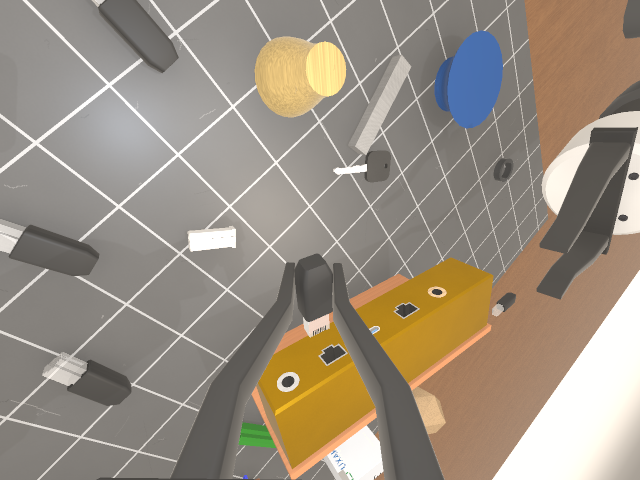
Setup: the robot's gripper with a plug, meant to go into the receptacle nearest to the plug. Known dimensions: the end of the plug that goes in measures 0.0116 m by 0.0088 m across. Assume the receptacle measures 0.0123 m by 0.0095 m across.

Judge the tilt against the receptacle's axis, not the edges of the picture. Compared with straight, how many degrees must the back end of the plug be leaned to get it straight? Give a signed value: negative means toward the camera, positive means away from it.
+10.0°

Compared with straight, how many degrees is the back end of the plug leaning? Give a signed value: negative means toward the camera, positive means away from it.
-10.0°

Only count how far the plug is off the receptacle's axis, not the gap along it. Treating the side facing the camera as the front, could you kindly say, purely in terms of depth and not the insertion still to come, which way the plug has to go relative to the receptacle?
Toward the front

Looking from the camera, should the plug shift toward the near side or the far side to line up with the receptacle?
Near side

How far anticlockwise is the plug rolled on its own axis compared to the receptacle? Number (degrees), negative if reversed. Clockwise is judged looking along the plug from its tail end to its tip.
-4.2

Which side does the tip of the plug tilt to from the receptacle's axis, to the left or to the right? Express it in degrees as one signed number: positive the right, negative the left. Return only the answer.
-4.7

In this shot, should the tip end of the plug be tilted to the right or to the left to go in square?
It should be tilted to the right.

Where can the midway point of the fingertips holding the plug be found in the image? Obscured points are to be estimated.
(313, 273)

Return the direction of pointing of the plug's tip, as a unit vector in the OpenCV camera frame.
[0.04, 0.81, 0.59]

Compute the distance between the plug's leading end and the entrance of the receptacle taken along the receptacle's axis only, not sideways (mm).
18.3

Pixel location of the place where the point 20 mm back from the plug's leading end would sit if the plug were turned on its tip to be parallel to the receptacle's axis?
(310, 298)

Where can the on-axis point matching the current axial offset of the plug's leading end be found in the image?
(328, 329)

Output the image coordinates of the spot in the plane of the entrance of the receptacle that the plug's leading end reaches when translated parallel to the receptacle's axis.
(321, 353)
